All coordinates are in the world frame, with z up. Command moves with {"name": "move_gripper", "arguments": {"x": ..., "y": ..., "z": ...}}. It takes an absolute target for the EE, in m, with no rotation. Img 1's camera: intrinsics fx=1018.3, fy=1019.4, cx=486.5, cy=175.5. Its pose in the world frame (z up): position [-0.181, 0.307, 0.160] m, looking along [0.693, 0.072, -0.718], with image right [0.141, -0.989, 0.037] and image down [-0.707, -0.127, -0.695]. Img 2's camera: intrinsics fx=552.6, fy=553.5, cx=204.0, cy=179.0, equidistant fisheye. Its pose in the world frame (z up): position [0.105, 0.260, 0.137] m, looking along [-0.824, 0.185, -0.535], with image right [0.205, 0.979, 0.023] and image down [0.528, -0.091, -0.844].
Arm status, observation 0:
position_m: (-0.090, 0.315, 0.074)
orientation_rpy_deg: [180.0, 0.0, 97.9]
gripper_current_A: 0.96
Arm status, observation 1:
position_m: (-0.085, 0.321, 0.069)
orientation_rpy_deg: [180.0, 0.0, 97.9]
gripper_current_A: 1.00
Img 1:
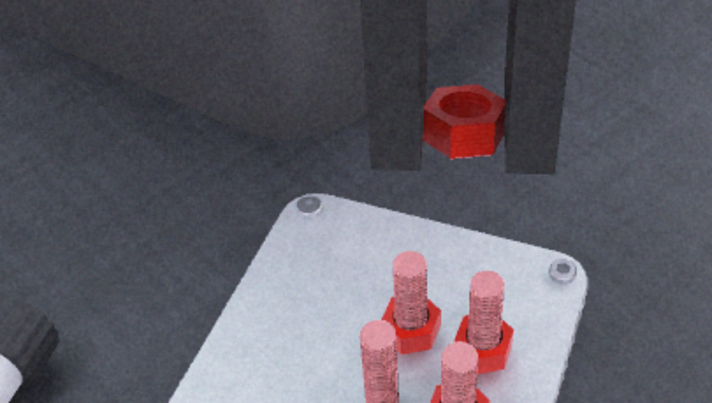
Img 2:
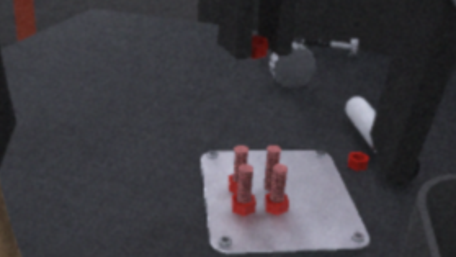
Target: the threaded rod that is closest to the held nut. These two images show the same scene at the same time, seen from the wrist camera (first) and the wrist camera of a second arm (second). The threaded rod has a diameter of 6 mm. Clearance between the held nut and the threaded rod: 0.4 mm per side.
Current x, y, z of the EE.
(-0.085, 0.321, 0.069)
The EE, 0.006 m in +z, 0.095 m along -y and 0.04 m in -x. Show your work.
Now at (-0.085, 0.321, 0.069)
Move by (-0.040, -0.095, 0.006)
x: -0.085 - 0.040 = -0.125
y: 0.321 - 0.095 = 0.226
z: 0.069 + 0.006 = 0.075
=> {"name": "move_gripper", "arguments": {"x": -0.125, "y": 0.226, "z": 0.075}}
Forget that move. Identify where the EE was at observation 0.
(-0.090, 0.315, 0.074)
